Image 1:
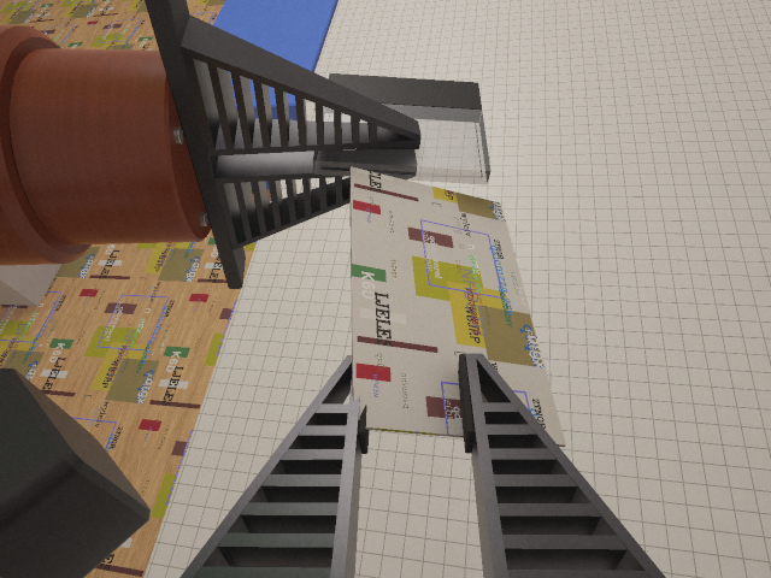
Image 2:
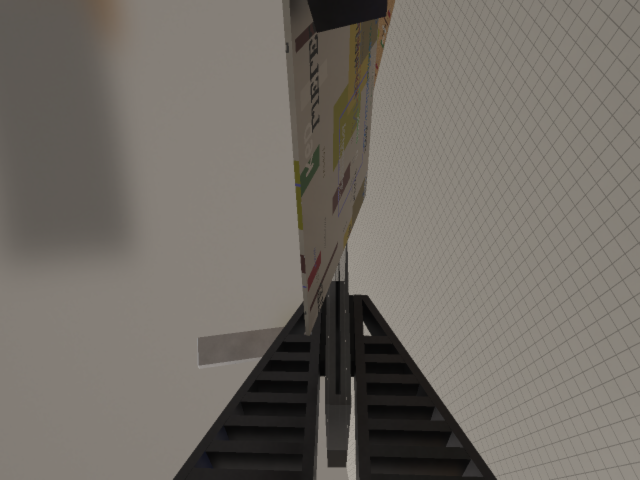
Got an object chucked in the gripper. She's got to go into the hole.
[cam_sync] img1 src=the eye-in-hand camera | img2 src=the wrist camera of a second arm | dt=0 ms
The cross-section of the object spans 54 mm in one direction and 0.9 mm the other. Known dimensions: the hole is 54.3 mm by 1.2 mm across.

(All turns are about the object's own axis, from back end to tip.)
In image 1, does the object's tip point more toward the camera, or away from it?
Away
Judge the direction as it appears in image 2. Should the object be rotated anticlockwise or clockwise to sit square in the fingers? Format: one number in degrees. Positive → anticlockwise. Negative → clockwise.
22
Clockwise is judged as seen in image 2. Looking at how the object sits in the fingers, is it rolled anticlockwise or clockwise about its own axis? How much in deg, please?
Clockwise, 22°
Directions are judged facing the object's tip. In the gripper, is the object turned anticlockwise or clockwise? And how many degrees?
Anticlockwise, 22°
